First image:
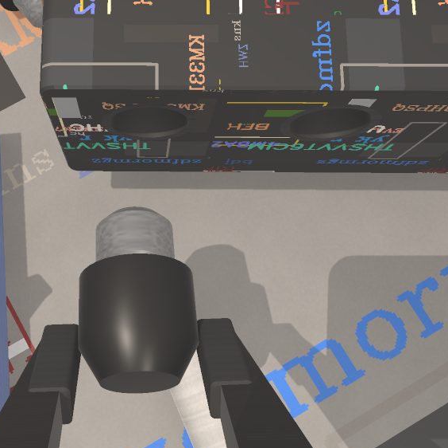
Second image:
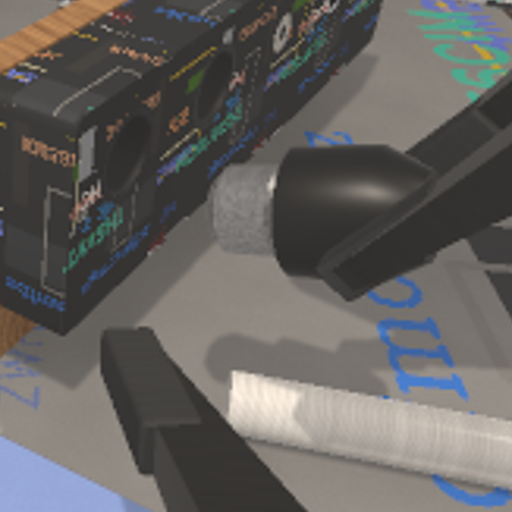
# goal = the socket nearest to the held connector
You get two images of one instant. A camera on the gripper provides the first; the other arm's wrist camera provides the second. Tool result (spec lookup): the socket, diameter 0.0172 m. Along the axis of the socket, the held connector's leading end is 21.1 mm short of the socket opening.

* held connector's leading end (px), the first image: [133, 221]
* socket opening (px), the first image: [149, 123]
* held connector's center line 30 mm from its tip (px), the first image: [138, 356]
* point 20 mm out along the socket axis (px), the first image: [148, 213]
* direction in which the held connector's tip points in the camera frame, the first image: [-0.03, -0.87, 0.49]
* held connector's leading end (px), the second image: [219, 208]
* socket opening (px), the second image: [128, 155]
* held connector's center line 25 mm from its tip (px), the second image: [364, 214]
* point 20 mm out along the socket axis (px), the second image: [223, 187]
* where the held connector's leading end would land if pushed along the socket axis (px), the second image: [119, 172]
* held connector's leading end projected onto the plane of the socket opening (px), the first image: [134, 127]
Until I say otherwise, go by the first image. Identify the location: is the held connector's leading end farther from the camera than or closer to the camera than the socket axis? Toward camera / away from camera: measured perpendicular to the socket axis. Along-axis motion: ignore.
farther
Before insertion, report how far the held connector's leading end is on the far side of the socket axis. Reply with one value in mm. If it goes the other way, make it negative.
2.6
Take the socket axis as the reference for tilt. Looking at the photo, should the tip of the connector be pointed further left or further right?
It should be pointed further right.
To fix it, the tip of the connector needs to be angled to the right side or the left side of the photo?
It needs to be angled to the right side.
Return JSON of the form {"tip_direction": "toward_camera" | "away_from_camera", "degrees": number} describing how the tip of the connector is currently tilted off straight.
{"tip_direction": "away_from_camera", "degrees": 19}
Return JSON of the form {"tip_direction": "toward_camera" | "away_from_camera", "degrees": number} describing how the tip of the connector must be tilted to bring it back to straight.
{"tip_direction": "toward_camera", "degrees": 19}
